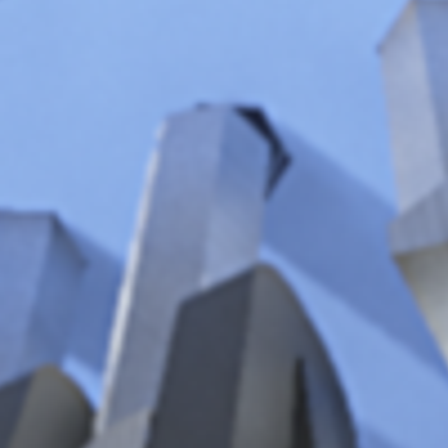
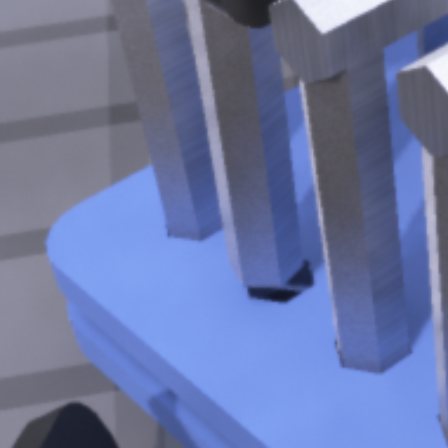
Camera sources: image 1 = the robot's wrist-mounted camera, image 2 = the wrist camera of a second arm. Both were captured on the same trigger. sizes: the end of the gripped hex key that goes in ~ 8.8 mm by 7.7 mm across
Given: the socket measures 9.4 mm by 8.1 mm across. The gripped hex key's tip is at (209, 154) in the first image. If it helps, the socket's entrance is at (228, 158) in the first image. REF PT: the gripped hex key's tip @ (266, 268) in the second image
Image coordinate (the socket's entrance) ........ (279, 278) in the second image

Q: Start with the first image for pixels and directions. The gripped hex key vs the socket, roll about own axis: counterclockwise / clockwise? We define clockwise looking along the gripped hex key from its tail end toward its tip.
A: Counterclockwise
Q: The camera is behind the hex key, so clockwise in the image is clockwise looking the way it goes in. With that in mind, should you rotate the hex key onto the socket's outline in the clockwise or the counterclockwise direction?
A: Rotate it in the clockwise direction.
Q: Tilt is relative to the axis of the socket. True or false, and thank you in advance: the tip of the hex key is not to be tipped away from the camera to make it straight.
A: False
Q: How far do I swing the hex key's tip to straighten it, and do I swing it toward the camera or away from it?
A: 2°, away from the camera
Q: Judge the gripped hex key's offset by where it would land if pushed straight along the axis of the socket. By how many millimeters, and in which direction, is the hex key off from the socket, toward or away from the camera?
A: 1.3 mm toward the camera
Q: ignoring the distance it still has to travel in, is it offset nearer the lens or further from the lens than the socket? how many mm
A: nearer the lens, 1.3 mm
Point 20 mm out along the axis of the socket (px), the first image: (221, 264)
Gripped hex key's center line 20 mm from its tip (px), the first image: (191, 272)
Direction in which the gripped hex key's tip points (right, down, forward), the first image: [0.03, -0.48, 0.88]
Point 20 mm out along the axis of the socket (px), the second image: (255, 141)
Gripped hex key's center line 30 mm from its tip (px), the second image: (236, 46)
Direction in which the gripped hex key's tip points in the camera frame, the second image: [0.04, 0.70, 0.71]
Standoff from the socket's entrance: 3.1 mm
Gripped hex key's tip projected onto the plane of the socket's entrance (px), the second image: (270, 287)
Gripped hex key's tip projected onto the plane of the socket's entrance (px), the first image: (210, 140)
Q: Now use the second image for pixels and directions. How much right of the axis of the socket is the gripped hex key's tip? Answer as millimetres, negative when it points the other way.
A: -1.3
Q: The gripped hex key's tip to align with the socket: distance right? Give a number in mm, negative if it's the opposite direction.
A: 1.3
